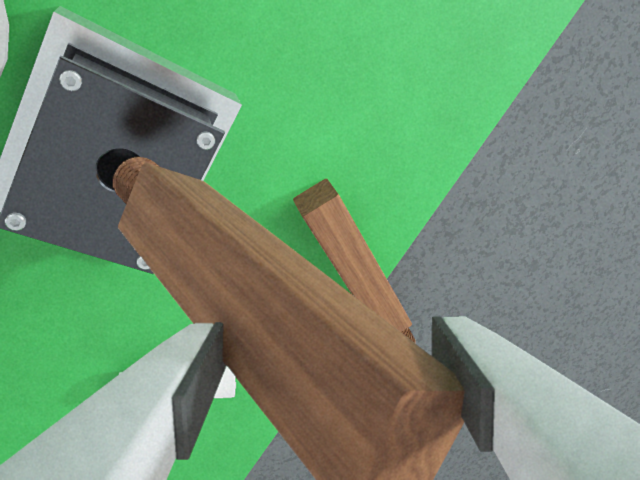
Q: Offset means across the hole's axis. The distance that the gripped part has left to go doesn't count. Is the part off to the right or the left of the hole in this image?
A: The right

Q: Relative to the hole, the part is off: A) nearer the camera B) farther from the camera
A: A

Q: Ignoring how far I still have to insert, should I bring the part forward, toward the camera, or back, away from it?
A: I should bring it back.

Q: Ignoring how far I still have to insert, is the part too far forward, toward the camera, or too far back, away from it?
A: It's too far forward.

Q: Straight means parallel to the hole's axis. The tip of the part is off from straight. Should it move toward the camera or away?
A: toward

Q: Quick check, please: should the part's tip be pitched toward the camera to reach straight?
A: Yes

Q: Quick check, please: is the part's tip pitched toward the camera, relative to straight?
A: No

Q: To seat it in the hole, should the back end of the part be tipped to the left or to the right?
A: left
